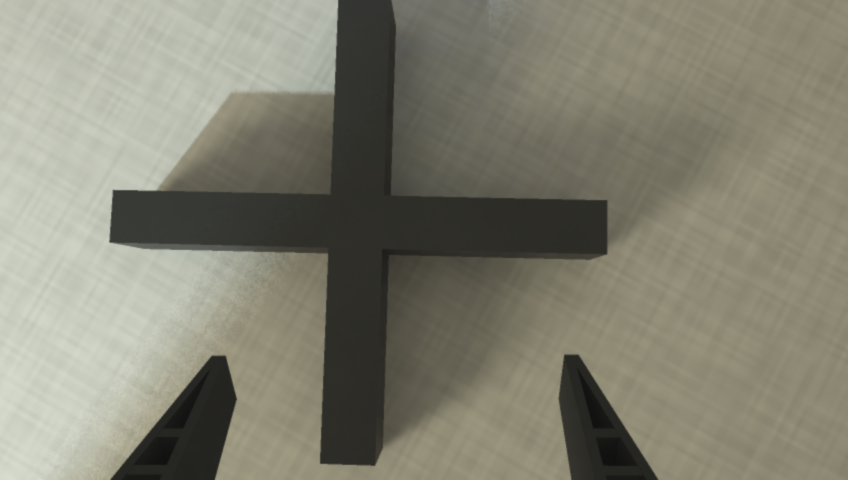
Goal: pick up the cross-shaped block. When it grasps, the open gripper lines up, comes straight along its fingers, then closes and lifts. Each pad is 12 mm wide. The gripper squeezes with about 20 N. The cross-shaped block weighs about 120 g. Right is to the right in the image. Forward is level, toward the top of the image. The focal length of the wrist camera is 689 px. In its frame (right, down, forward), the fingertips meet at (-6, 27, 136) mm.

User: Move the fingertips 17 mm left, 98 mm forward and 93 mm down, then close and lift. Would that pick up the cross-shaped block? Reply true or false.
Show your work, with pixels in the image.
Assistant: Open fingertips: (272, 62) and (460, 59)
Their height above the table: 13 mm
Way in: clear.
The fingers overlap it by 22 mm from their tips.
Width at the pads: 17 mm
Once gripped, the pads press on it head-on.
Weight: about 120 g
Center of mass: (361, 226)
The pads can hold that.
Answer: true
